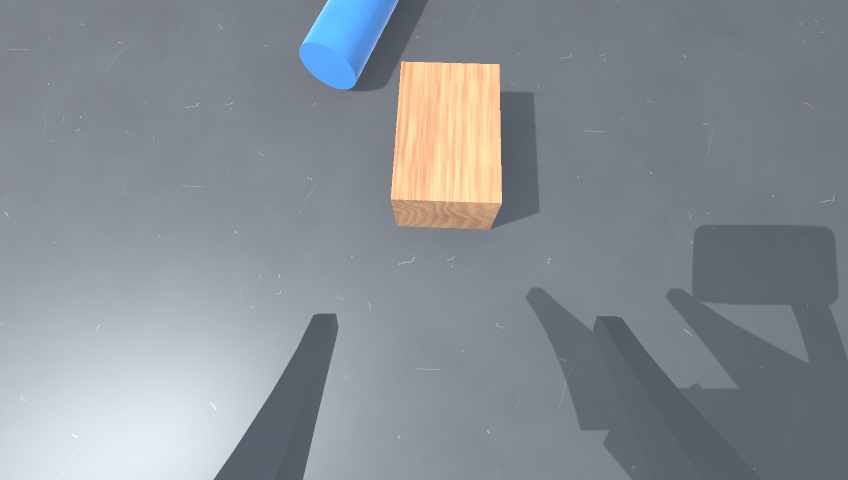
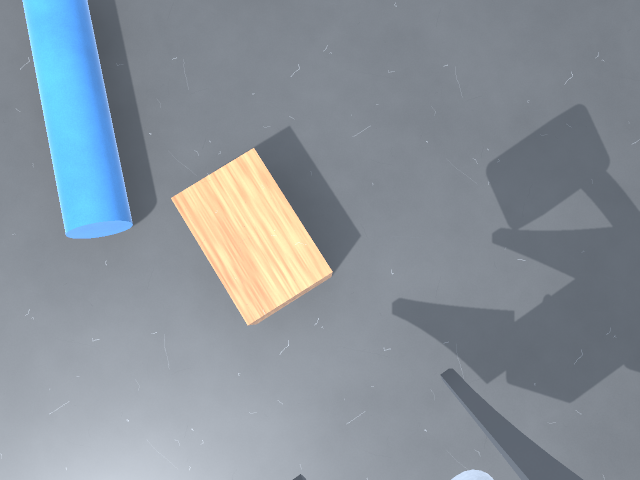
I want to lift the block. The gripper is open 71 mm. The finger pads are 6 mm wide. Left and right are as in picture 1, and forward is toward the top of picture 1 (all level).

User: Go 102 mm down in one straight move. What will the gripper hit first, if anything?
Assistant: Nothing
